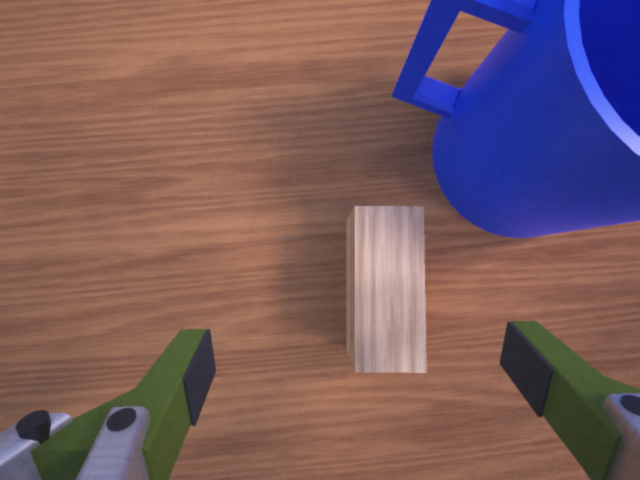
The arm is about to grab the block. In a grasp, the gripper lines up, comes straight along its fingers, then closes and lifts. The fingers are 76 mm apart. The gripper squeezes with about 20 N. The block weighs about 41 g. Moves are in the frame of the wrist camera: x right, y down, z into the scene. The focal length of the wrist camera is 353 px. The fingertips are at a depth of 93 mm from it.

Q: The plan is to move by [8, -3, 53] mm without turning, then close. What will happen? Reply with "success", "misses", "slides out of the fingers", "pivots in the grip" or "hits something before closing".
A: success

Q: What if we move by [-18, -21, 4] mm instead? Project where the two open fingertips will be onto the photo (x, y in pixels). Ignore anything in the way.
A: [149, 268] and [428, 261]

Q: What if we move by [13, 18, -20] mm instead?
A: [246, 466] and [614, 456]

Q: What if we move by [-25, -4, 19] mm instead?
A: [152, 320] and [392, 314]

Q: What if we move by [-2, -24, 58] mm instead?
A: [249, 250] and [428, 246]

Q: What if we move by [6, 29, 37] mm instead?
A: [261, 398] and [468, 392]

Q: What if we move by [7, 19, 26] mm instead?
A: [258, 381] and [483, 376]

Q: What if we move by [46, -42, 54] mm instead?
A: [362, 207] and [545, 203]

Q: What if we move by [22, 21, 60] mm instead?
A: [305, 354] and [481, 350]
